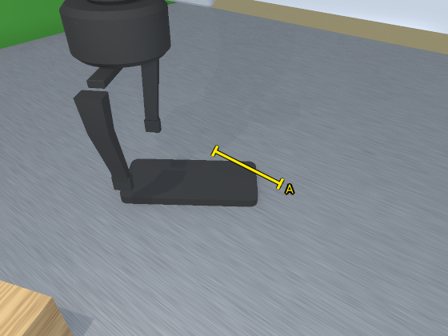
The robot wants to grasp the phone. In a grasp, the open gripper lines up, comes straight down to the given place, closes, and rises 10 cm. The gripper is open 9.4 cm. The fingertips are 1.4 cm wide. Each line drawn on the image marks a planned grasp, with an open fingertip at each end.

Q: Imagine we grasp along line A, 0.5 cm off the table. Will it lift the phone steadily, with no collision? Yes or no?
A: No
